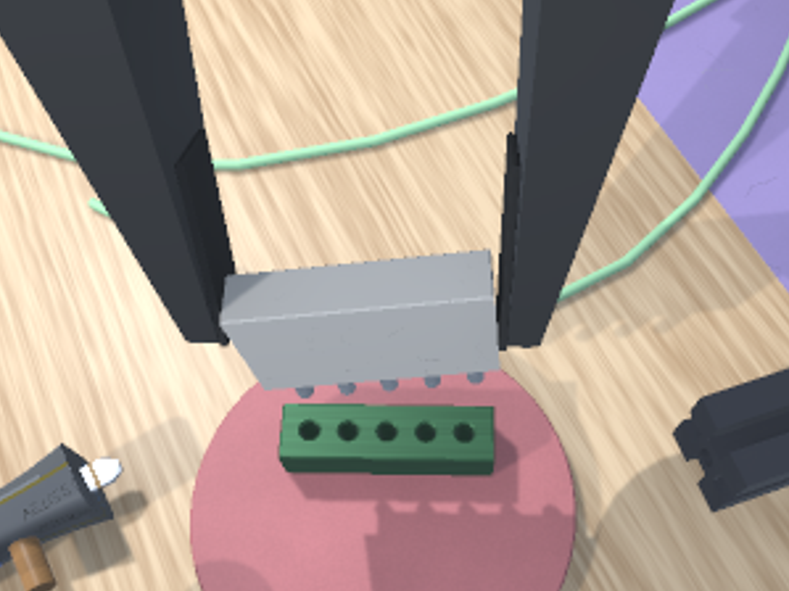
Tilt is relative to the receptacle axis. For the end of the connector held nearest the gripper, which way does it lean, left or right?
left
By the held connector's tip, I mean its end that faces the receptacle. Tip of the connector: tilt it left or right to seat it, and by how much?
Left by 5.0°
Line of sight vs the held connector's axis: 30.9°
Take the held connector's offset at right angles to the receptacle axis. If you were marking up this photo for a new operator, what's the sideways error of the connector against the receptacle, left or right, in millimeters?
Right, 2 mm
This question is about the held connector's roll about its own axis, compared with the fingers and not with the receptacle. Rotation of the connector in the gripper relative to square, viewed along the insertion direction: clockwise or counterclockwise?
Counterclockwise
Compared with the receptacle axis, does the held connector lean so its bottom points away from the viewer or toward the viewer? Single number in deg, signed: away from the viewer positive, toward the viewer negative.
-5.3
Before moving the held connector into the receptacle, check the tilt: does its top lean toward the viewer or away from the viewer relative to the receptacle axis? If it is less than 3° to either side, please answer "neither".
Away
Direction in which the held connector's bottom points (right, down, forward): [0.11, 0.42, 0.90]
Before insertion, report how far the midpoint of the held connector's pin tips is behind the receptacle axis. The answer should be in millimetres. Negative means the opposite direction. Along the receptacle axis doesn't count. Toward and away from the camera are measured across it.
+3
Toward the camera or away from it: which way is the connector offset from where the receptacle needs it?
Away
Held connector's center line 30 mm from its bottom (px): [355, 286]
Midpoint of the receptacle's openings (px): [387, 431]
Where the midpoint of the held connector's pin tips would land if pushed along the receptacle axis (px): [395, 417]
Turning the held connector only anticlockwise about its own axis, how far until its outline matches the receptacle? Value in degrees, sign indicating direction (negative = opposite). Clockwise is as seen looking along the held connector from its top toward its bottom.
-3.3
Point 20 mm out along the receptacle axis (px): [378, 391]
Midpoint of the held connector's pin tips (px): [389, 384]
